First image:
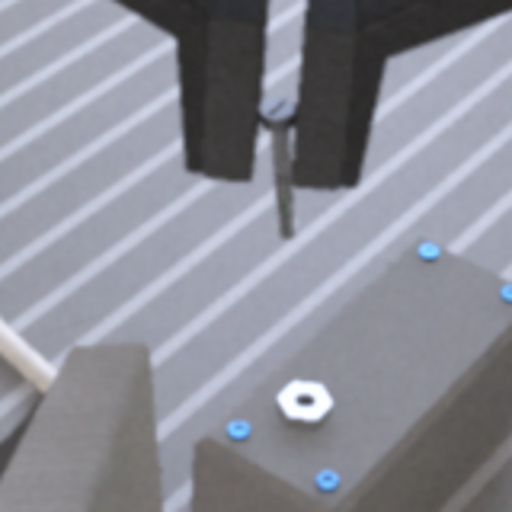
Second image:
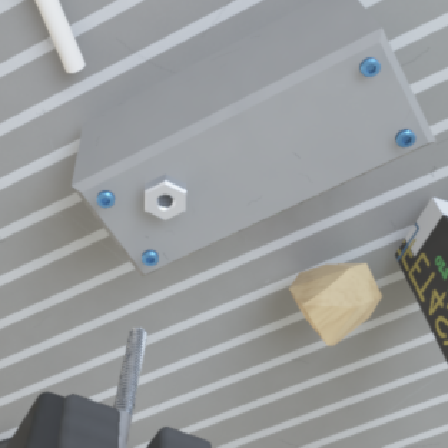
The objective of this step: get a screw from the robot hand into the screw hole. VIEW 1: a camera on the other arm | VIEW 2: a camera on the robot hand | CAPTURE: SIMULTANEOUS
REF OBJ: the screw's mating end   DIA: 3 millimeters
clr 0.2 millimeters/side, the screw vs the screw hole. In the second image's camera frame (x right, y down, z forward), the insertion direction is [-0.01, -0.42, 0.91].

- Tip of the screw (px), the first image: (287, 234)
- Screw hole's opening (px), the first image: (305, 400)
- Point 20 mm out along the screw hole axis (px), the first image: (313, 316)
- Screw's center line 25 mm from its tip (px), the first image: (278, 118)
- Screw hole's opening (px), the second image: (165, 202)
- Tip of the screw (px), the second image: (138, 333)
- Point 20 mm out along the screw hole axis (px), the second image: (167, 267)
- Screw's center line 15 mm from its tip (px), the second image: (121, 419)
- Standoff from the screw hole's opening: 37.8 mm
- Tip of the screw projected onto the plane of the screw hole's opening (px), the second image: (141, 193)
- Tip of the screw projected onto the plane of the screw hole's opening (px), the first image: (273, 398)

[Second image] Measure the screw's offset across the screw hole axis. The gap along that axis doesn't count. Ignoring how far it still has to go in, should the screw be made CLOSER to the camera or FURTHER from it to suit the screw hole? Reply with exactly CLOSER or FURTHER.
FURTHER

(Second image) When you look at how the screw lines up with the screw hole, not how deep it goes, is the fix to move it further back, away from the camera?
Yes

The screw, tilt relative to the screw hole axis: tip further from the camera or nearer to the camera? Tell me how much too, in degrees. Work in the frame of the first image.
Further, 6 degrees
